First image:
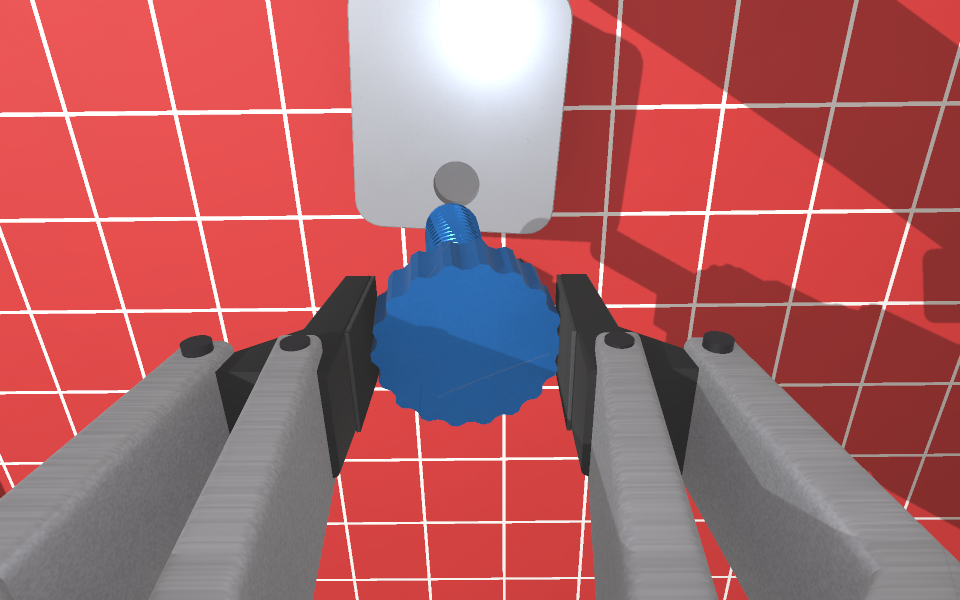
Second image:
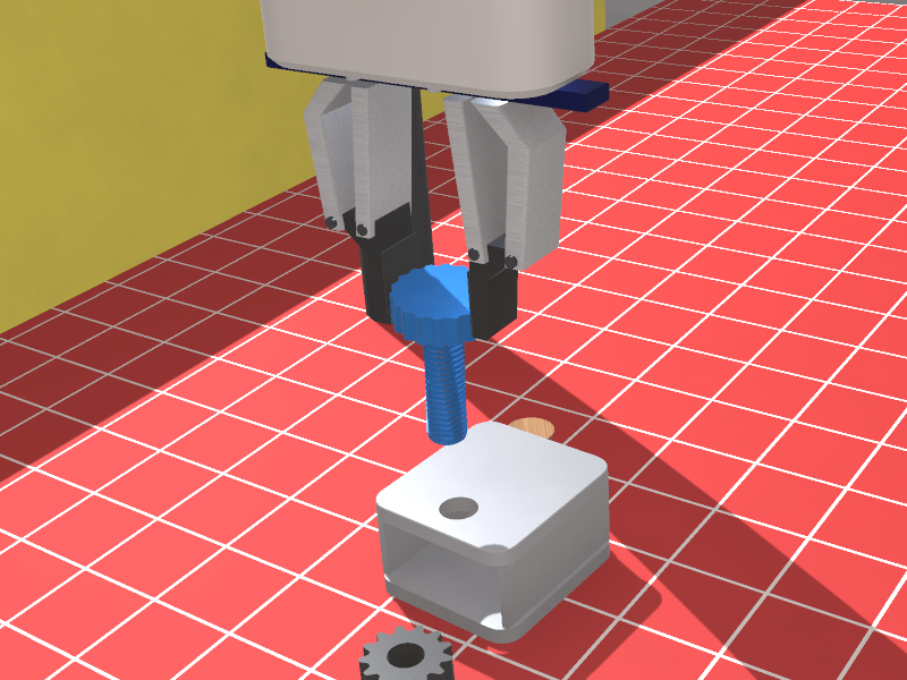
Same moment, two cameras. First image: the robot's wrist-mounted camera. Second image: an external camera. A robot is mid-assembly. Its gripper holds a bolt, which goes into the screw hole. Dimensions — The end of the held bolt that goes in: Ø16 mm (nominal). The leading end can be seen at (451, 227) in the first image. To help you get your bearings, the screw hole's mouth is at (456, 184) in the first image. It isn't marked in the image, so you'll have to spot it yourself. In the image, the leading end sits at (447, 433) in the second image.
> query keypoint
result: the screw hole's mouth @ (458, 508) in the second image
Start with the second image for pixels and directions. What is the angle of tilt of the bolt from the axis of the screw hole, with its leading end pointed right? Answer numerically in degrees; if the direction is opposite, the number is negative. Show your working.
Leading end at (447, 433)
50 mm back along its center line: (443, 327)
If it were straight, that would be at (437, 319)
The difference has a component of 5.1 px right
At about 2.68 px/mm, that's 5.1 / 2.68 = 1.9 mm
Its tail end leans asin(1.9 / 50) = 2° that way, so its leading end points left
Final answer: -2
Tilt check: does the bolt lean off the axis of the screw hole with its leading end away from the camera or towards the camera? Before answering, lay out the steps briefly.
If it were straight, the bolt would be seen about 59° from end-on
It's seen about 52° from end-on
Its tail end leans 59 - 52 = 7° towards the camera, so its leading end points away from the camera
Final answer: away
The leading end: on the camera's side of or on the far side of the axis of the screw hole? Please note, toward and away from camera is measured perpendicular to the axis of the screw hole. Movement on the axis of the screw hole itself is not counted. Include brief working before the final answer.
The second image: leading end at (447, 433), screw hole at (458, 508)
The first image: leading end at (451, 227), screw hole at (456, 184)
Let g be the gap along the axis, d the offset away from the second image's camera, and s the offset to the right in the second image
s ≈ -2.1 mm
In the second image it looks 29.2 mm out along the axis: 0.83 g + 0.56 d = 29.2
In the first image it looks 1.2 mm across the axis (right is positive): -0.78 d + 0.62 s = 1.2
Solving: g = 37.3 mm, d = -3.2 mm
Final answer: camera's side
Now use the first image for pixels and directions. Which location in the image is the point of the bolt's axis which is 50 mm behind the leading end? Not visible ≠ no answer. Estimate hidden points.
(463, 310)
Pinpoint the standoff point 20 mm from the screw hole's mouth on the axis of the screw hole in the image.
(453, 199)
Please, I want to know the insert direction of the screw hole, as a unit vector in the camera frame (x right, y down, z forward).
[0.00, -0.42, 0.91]
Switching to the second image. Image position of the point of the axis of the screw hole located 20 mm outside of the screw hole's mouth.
(455, 466)
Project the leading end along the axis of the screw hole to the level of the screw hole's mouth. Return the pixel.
(454, 513)
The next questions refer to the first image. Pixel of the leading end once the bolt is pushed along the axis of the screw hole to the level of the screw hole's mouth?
(457, 195)
